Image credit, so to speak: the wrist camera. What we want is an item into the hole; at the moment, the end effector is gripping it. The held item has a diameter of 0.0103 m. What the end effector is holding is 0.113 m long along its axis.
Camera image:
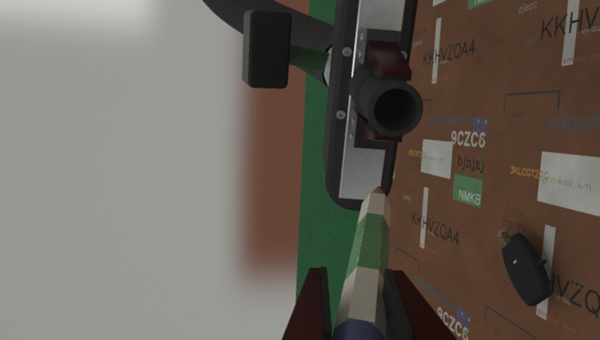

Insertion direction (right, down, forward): [0.01, -0.30, 0.95]
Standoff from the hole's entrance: 4.6 mm
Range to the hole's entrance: 18.5 cm
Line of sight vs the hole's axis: 15 degrees

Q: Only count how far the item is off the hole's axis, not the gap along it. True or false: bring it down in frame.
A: False

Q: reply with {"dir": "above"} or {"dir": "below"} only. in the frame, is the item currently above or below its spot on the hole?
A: {"dir": "below"}
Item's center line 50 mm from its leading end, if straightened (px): (403, 244)

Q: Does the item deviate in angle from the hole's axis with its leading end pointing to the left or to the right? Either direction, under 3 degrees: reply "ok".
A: Right

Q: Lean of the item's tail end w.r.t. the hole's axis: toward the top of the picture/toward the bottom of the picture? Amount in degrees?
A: Up, 3 degrees

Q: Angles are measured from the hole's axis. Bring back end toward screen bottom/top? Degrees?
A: Toward screen bottom, 3°
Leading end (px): (378, 187)

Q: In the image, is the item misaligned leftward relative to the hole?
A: Yes

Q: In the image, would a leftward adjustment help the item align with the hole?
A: No
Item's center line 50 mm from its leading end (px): (372, 235)
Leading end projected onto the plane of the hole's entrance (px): (377, 183)
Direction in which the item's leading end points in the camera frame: [0.20, -0.25, 0.95]
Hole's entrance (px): (395, 109)
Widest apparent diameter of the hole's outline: 44 px
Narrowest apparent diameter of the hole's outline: 41 px
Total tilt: 11 degrees
